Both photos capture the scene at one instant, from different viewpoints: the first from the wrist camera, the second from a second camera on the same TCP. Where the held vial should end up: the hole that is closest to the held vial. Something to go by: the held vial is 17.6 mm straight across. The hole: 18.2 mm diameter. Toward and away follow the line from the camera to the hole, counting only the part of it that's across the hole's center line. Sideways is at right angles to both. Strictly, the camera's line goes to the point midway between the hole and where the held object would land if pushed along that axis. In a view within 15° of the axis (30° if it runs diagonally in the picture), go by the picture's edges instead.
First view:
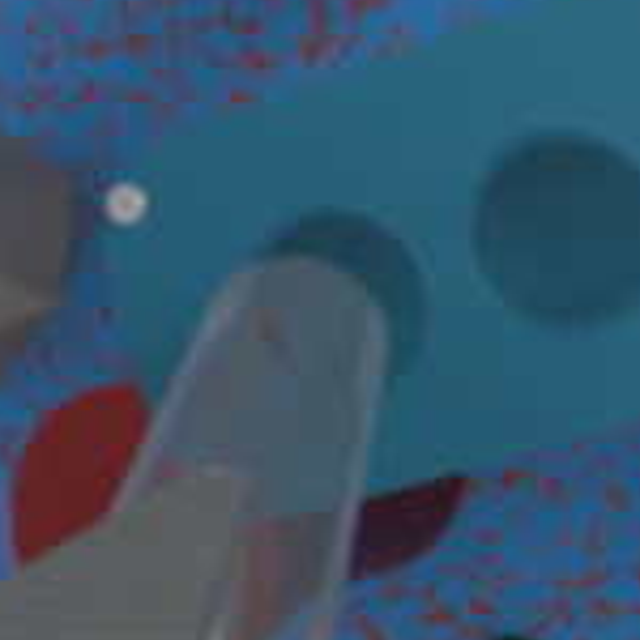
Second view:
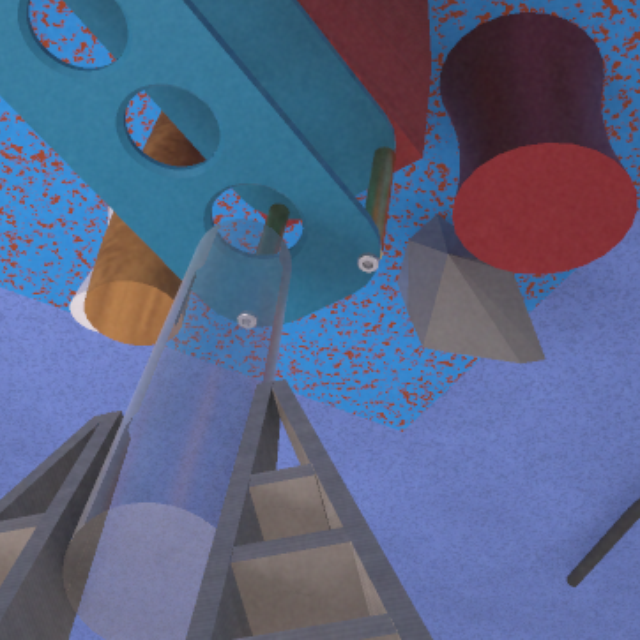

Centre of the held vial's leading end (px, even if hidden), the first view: [295, 340]
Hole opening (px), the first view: [331, 307]
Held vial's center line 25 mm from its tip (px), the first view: [258, 454]
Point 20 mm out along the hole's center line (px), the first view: [249, 341]
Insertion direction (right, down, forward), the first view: [0.30, -0.08, 0.95]
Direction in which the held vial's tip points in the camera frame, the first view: [0.03, -0.28, 0.96]
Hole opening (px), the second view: [255, 226]
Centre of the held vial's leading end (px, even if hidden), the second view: [243, 262]
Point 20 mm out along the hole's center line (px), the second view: [232, 296]
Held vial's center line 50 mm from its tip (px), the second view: [201, 408]
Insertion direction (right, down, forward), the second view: [0.14, -0.56, 0.82]
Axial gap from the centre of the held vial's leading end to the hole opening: 13.1 mm
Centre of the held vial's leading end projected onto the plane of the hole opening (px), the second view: [257, 218]
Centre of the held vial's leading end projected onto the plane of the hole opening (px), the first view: [346, 318]
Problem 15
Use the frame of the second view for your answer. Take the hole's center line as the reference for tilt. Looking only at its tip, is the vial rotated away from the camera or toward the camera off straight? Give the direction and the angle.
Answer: Away from the camera, 19°
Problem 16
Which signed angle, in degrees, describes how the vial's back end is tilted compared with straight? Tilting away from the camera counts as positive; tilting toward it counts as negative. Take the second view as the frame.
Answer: -19°
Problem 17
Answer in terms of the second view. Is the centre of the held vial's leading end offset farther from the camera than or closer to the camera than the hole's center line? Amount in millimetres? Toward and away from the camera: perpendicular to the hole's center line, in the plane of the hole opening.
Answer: Closer, 2.0 mm
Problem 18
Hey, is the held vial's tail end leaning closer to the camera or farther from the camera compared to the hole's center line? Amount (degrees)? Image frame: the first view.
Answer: Closer, 10 degrees
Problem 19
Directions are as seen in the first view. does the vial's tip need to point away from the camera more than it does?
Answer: no
